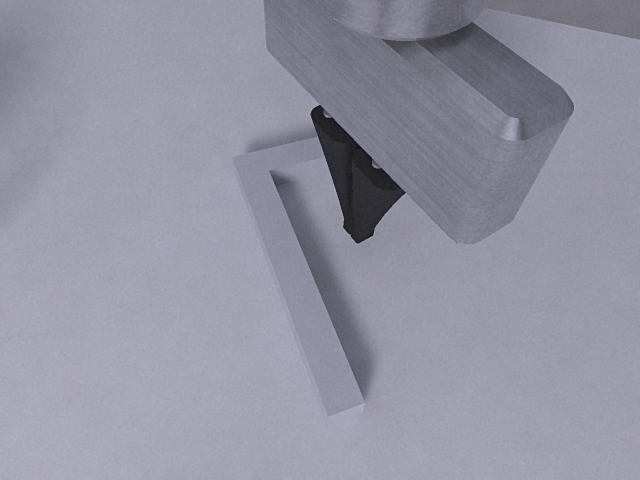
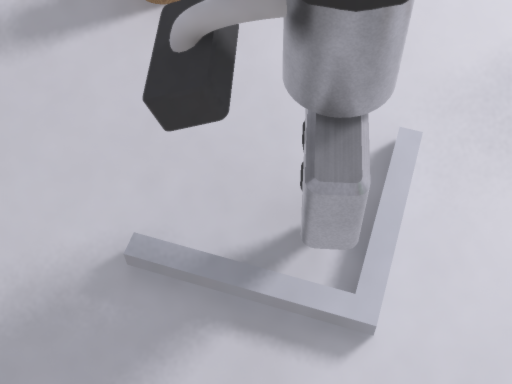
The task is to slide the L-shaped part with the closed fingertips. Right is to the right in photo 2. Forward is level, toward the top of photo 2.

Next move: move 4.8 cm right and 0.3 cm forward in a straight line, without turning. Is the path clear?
No
